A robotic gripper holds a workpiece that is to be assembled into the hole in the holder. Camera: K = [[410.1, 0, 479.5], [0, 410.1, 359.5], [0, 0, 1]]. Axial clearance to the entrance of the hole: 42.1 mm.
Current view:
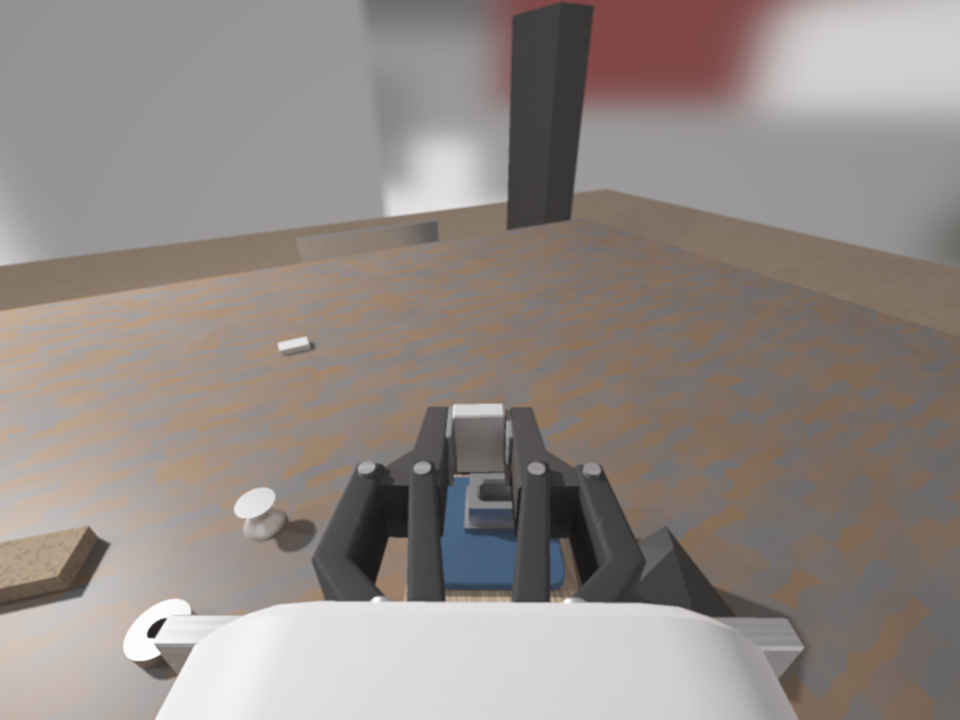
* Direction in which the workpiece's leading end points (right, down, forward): [0.03, 0.82, 0.57]

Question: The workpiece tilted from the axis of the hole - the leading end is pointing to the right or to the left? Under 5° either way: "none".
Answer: none
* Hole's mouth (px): [501, 490]

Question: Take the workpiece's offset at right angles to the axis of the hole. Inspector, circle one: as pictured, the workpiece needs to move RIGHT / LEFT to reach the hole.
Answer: Right
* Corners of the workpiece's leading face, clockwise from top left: [459, 461], [501, 460], [502, 471], [458, 472]
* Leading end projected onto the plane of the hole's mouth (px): [481, 536]

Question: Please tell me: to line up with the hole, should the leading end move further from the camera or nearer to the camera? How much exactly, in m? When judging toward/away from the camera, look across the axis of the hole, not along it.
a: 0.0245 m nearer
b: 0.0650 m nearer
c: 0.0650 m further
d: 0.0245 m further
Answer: d

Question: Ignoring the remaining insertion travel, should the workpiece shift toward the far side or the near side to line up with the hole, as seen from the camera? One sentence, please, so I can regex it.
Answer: It should shift toward the far side.
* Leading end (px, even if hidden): [480, 466]

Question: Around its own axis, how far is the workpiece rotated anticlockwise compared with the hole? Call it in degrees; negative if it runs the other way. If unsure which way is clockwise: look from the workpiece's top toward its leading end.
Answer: 0.5
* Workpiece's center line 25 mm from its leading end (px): [478, 415]

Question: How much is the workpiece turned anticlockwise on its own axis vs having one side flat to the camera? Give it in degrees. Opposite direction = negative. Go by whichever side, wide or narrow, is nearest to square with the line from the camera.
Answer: -1.7

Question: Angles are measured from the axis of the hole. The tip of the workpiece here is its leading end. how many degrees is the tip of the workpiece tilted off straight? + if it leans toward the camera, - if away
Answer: -2.0°

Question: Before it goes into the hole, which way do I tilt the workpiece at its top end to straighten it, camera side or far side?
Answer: Far side
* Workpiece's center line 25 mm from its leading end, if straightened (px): [480, 413]
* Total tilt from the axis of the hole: 2.3°
